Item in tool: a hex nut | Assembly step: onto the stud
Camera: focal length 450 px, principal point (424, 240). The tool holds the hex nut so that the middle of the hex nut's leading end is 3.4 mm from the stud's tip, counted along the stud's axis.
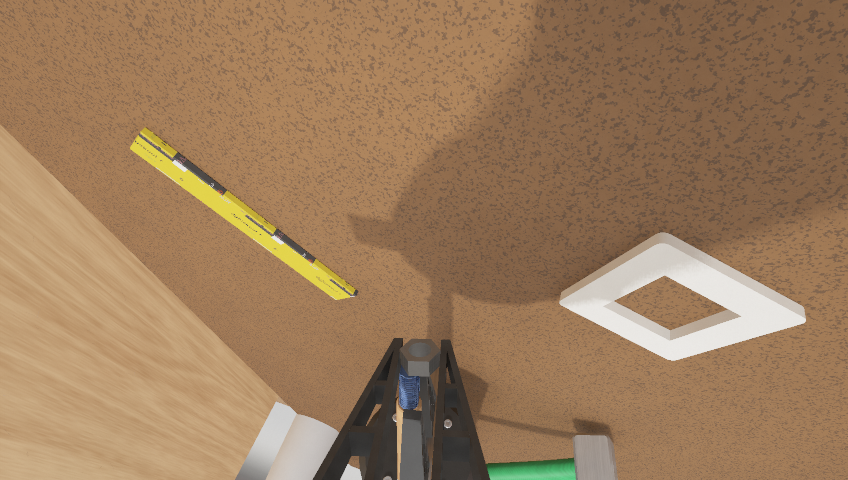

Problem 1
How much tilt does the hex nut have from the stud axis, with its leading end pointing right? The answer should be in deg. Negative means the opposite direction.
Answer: 3
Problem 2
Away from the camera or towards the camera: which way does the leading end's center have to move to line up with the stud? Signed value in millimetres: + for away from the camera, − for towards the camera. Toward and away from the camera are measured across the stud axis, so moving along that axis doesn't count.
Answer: 0.3
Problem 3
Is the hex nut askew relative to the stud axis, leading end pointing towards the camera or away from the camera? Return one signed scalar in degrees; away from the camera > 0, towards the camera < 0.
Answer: -15
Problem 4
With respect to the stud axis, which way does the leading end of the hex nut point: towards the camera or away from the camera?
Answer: Towards
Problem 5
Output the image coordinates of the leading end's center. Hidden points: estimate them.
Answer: (420, 364)
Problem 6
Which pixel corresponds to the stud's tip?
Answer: (409, 369)
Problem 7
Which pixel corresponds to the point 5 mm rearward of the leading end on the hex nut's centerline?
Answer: (420, 353)
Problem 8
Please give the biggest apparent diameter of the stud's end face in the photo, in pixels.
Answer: 21
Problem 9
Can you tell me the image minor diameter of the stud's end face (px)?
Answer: 18
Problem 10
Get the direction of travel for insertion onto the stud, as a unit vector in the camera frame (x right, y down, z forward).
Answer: [-0.03, 0.78, 0.63]
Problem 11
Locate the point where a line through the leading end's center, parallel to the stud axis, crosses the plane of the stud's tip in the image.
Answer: (420, 370)
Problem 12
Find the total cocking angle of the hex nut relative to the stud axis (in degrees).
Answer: 15
